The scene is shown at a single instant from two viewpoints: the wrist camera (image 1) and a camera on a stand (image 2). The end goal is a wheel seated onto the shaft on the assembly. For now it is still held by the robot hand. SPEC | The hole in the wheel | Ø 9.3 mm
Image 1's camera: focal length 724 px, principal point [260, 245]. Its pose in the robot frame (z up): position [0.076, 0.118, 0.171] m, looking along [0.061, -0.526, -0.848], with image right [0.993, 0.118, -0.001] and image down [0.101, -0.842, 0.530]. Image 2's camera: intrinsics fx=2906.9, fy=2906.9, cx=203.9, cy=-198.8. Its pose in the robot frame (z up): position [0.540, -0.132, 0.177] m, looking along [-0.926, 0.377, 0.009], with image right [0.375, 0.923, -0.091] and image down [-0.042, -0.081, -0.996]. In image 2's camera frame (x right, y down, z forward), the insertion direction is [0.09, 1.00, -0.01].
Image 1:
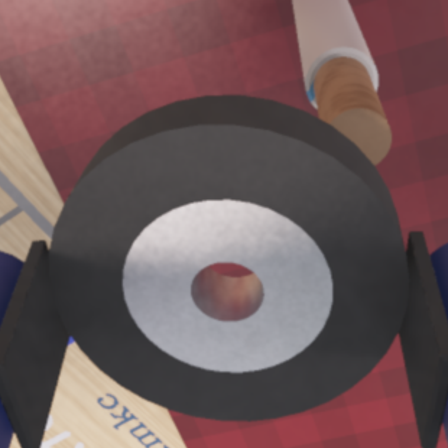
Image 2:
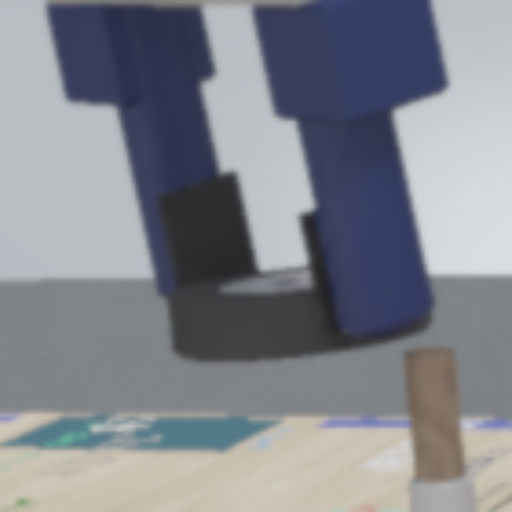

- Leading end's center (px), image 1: [234, 249]
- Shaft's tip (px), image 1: [357, 140]
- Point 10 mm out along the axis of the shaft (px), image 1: [367, 175]
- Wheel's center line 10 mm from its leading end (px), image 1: [227, 292]
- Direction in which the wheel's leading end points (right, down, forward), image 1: [0.05, -0.53, 0.85]
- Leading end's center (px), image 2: [303, 339]
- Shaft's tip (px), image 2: [429, 351]
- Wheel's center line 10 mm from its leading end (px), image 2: [296, 281]
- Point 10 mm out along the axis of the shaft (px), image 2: [423, 292]
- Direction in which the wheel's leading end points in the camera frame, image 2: [0.12, 0.99, -0.05]
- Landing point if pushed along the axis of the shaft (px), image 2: [304, 355]
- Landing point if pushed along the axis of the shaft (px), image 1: [234, 239]
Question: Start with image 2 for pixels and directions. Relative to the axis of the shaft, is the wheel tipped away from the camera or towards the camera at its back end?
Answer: Away
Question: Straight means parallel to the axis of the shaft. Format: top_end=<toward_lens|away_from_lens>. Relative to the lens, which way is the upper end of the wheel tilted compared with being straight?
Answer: top_end=away_from_lens
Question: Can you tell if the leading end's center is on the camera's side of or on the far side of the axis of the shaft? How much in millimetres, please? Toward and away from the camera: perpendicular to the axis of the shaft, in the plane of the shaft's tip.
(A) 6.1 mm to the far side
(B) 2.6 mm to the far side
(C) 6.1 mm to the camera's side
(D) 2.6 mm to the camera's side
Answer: A
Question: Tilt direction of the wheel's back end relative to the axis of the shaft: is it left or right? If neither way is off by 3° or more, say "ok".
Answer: ok
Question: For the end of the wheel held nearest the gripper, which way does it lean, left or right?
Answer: left
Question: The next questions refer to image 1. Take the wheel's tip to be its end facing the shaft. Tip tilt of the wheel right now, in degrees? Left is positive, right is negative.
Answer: -3°
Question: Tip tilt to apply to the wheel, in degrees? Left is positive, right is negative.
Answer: +3°
